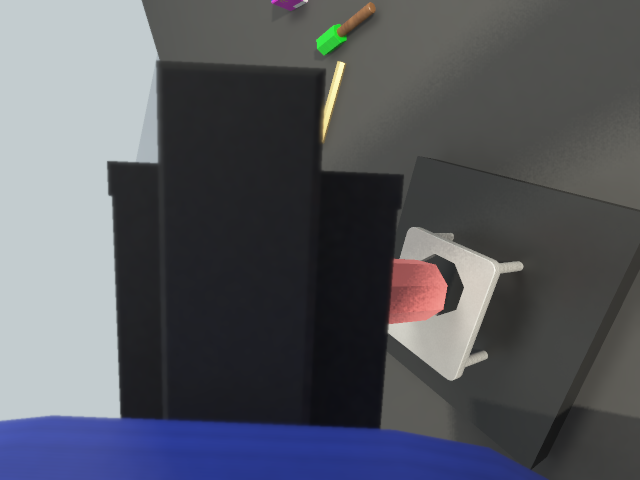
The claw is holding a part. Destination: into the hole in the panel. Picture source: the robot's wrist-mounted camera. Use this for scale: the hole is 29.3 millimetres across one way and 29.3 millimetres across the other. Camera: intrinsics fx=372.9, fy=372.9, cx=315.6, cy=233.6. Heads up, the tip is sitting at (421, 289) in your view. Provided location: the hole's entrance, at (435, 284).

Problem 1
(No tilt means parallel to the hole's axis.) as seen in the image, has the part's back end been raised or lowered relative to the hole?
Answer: it's been raised.

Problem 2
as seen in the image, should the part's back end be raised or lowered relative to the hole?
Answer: it should be lowered.

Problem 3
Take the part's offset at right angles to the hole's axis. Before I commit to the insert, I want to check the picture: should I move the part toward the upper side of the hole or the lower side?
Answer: Move it toward the upper side in the picture.

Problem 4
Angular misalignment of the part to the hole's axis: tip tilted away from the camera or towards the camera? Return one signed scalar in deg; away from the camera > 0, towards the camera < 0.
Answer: 2

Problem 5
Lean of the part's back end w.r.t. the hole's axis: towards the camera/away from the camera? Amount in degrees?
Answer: towards, 2°

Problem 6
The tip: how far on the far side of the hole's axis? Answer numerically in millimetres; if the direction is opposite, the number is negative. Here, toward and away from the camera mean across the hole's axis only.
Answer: 2

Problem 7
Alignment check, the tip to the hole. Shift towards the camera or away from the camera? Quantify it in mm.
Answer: towards, 2 mm
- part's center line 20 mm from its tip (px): (394, 290)
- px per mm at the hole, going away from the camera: 1.6
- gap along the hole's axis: 10 mm
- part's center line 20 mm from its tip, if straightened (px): (394, 293)
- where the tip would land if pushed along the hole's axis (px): (433, 287)
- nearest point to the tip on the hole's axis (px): (423, 286)
